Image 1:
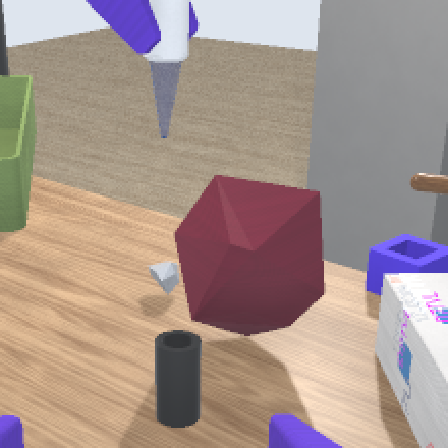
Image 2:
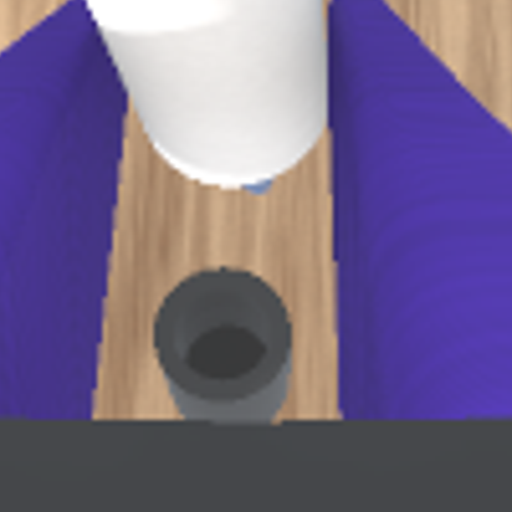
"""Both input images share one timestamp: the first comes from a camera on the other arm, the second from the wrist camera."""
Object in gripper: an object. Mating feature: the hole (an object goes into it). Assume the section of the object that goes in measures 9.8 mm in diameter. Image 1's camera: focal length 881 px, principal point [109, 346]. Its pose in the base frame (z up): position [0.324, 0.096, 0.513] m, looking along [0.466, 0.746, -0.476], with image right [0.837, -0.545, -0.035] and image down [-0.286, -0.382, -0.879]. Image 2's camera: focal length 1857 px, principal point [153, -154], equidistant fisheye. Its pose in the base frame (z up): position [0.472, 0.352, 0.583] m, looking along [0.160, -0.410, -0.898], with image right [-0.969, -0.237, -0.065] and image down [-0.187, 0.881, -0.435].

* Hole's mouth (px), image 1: [177, 340]
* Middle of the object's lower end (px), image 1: [164, 137]
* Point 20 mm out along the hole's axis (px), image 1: [178, 288]
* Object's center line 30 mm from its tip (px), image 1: [166, 34]
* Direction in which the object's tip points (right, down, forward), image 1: [0.00, 0.90, 0.43]
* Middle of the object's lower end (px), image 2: [258, 182]
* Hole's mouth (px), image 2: [222, 334]
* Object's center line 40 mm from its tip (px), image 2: [212, 12]
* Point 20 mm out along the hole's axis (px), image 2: [217, 299]
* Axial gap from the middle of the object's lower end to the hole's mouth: 72.6 mm
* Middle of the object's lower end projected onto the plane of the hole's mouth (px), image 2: [265, 346]
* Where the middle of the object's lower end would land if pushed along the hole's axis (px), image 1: [165, 344]

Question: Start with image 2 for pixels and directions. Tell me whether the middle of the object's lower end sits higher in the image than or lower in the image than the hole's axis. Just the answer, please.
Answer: Lower
